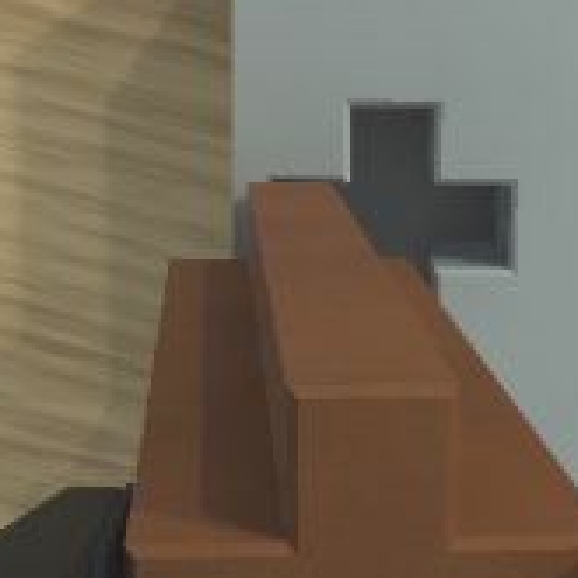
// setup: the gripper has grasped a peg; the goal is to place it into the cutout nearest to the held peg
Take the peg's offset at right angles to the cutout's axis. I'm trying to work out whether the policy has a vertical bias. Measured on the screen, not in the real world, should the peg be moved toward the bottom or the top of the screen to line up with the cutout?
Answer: Top
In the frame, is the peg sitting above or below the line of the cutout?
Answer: Below
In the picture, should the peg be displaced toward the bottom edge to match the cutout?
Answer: No
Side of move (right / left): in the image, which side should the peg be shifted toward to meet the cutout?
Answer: Right
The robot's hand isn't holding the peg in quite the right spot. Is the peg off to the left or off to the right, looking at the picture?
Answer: It's off to the left.
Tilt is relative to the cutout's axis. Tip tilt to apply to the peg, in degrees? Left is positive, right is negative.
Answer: -5°
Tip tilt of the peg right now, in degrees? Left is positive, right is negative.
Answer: +5°
